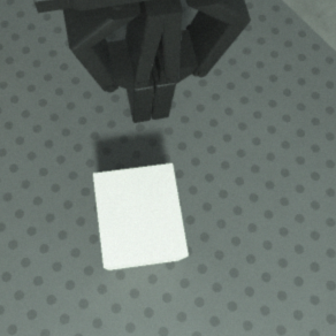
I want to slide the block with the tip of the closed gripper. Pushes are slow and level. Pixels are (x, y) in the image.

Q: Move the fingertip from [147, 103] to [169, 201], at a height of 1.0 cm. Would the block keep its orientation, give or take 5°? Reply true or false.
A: false
